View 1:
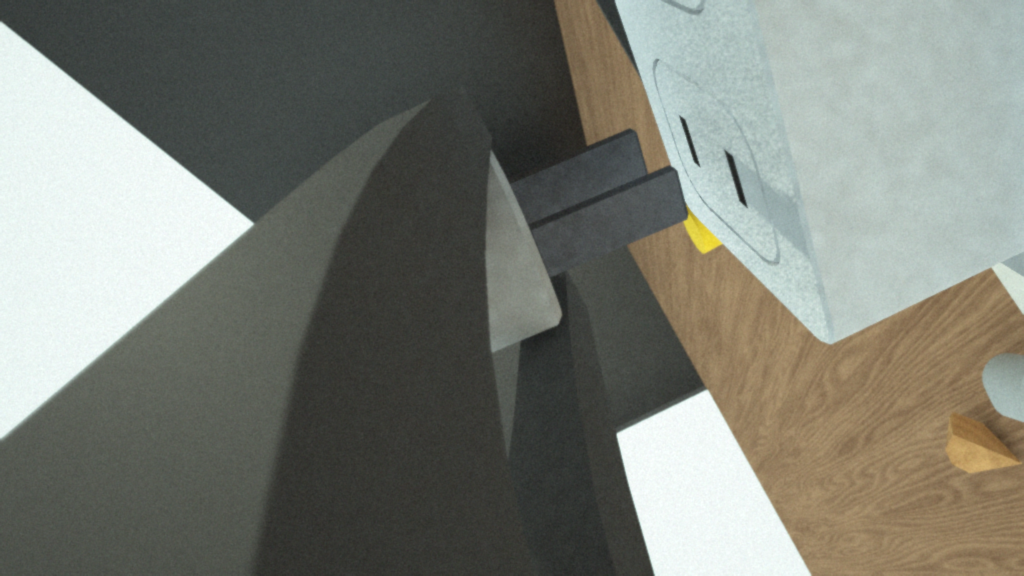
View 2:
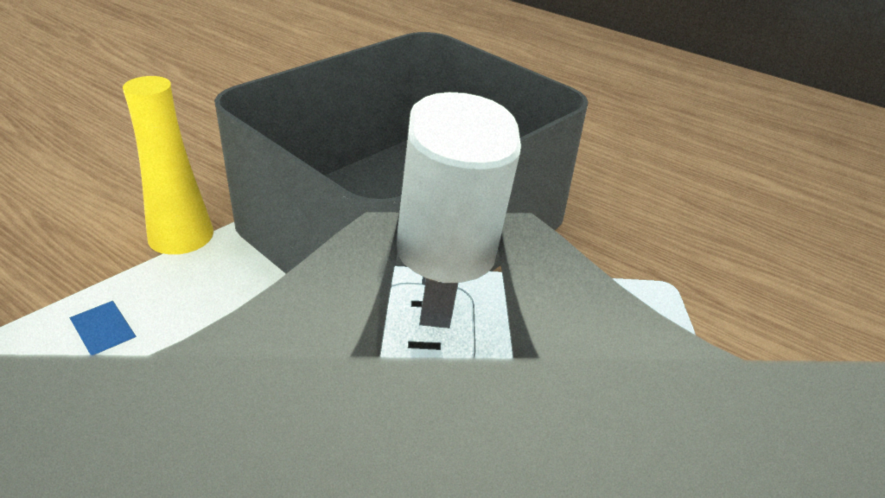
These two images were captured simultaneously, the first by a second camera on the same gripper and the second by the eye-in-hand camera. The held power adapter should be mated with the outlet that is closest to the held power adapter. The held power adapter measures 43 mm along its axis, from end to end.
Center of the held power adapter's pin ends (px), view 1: (660, 170)
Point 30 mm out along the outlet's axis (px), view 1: (481, 273)
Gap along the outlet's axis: 6 mm
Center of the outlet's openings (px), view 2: (425, 324)
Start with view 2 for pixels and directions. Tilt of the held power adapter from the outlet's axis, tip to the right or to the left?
Left
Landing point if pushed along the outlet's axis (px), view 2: (433, 324)
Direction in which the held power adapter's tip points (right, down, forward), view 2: [-0.13, 0.78, 0.61]
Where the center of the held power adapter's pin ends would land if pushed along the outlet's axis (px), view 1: (707, 146)
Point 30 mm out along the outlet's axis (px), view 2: (432, 211)
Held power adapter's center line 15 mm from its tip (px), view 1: (540, 220)
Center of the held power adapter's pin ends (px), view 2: (435, 304)
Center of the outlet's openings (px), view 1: (711, 159)
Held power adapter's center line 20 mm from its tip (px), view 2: (447, 229)
